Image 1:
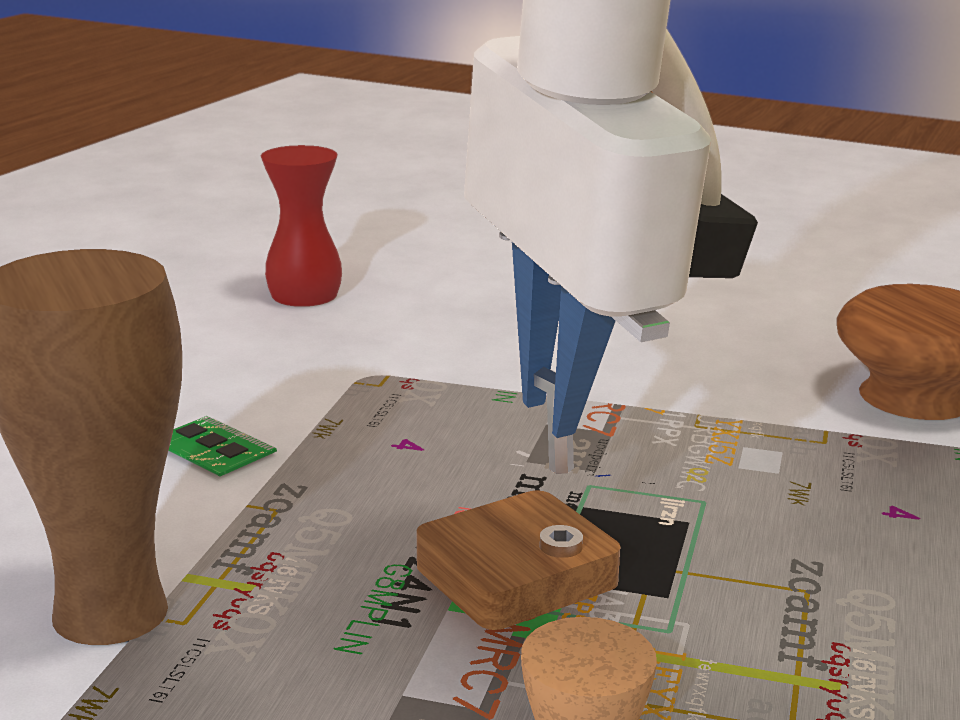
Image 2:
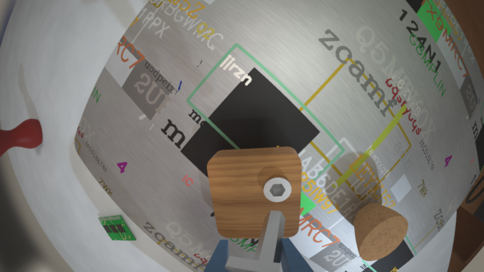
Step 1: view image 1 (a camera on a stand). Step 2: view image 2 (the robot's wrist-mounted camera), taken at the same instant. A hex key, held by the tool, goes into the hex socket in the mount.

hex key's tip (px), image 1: (561, 470)
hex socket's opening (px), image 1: (561, 535)
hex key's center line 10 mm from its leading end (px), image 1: (560, 444)
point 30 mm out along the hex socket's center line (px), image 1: (564, 463)
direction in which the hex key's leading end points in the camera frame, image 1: [0.04, 0.95, 0.30]
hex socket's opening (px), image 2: (277, 190)
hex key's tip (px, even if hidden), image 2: (275, 217)
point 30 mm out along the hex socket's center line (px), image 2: (280, 222)
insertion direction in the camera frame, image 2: [0.14, -0.18, 0.97]
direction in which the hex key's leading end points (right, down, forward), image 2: [0.26, -0.18, 0.95]
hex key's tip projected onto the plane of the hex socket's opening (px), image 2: (273, 189)
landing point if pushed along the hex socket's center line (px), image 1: (559, 533)
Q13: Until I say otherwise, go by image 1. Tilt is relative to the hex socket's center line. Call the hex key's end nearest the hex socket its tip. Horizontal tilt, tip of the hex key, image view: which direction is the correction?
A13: Left
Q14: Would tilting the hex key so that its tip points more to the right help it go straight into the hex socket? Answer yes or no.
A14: no
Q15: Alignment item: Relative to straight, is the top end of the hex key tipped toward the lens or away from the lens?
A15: The top end is tipped 6° away from the lens.
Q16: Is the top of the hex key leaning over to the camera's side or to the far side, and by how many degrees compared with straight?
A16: To the far side, 6 degrees.
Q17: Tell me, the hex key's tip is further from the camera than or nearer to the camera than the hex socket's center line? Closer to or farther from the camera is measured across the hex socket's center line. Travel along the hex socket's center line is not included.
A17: further
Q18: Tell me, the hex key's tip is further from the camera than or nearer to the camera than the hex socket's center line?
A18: further
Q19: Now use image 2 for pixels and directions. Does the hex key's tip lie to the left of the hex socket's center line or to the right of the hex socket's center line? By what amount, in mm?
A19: 2.0 mm left
